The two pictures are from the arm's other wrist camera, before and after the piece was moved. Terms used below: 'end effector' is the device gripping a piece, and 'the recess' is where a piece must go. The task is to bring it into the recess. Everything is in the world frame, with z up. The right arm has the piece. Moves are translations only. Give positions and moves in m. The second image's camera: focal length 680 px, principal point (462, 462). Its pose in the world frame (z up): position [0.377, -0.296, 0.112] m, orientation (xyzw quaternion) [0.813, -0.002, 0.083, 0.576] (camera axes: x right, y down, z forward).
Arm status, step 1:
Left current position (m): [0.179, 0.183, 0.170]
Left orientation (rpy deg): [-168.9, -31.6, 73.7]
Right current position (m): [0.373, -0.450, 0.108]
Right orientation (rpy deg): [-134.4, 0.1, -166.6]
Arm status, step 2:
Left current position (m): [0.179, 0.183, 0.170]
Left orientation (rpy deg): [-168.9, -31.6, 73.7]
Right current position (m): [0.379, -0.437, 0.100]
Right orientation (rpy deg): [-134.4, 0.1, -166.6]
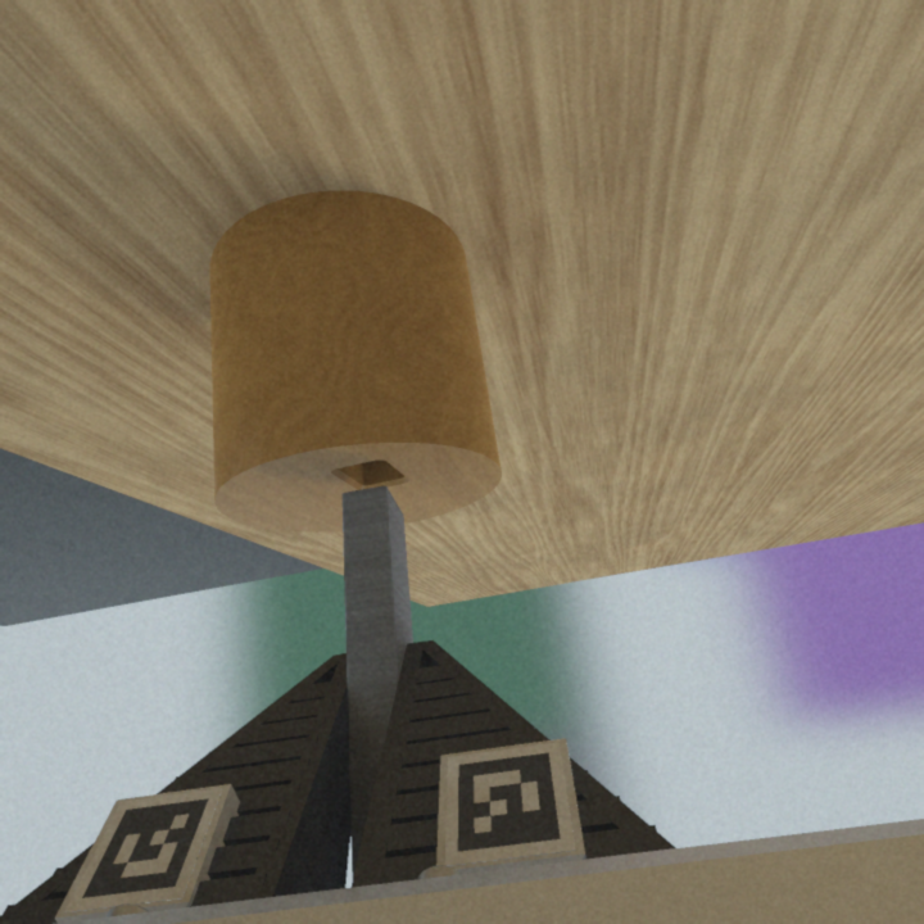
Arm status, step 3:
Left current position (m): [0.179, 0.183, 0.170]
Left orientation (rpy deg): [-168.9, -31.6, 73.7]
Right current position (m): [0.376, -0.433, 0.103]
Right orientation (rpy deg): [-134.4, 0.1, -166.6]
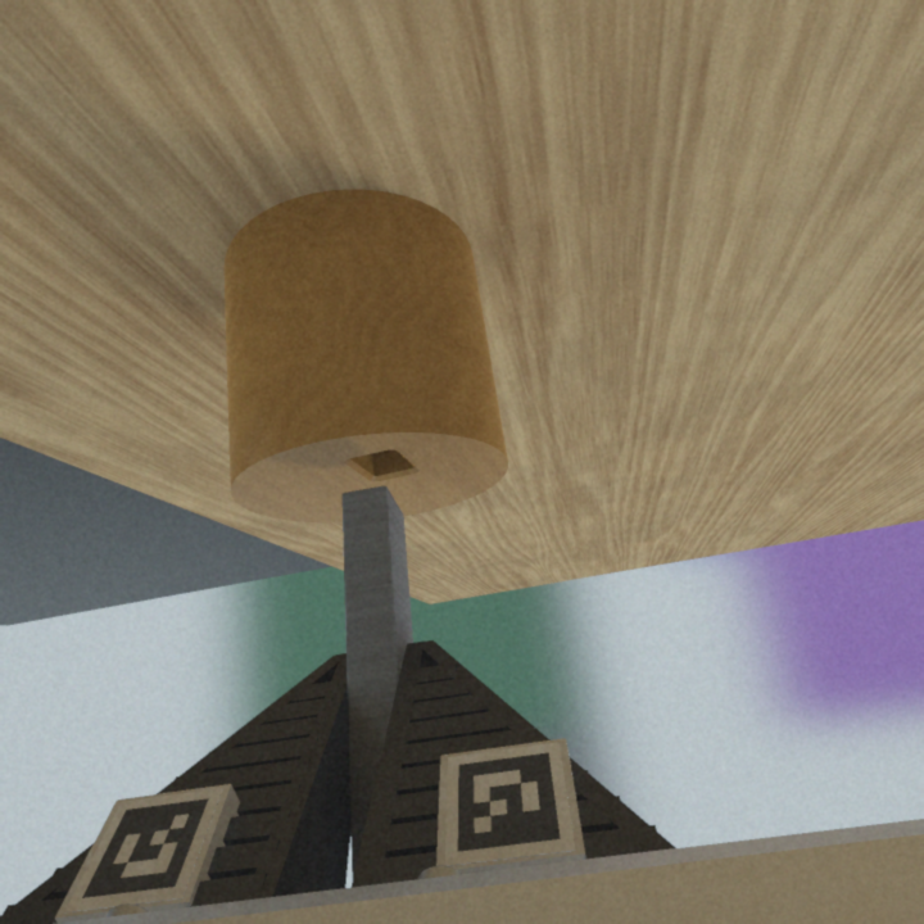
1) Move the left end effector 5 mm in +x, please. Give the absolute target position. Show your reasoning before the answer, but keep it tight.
Now at [0.179, 0.183, 0.170]
Move by [0.005, 0.000, 0.000]
x: 0.179 + 0.005 = 0.184
y: 0.183 + 0.000 = 0.183
z: 0.170 + 0.000 = 0.170
Answer: [0.184, 0.183, 0.170]
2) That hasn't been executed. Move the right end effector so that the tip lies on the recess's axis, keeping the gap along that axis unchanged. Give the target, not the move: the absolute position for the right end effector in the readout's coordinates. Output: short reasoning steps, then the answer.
Now at [0.376, -0.433, 0.103]
Move by [0.003, -0.007, 0.000]
x: 0.376 + 0.003 = 0.379
y: -0.433 - 0.007 = -0.440
z: 0.103 + 0.000 = 0.103
Answer: [0.379, -0.440, 0.103]
